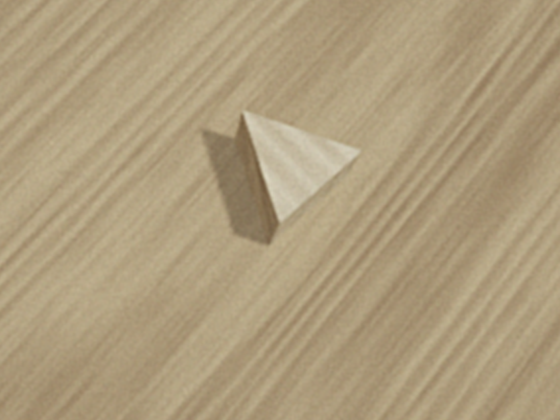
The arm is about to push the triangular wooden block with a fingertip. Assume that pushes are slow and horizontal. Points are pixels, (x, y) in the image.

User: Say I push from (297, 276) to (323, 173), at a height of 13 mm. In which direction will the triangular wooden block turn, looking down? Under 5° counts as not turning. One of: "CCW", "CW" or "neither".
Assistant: CCW
